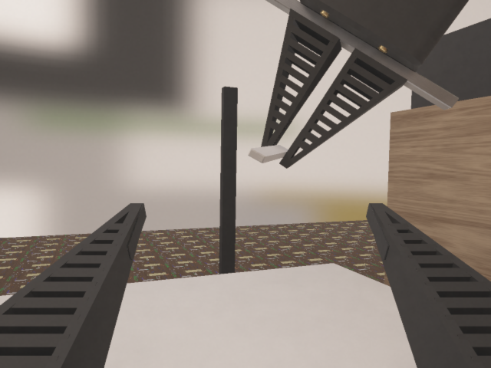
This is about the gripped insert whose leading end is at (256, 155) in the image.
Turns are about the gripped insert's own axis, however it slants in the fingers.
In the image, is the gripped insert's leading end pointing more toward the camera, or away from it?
Toward
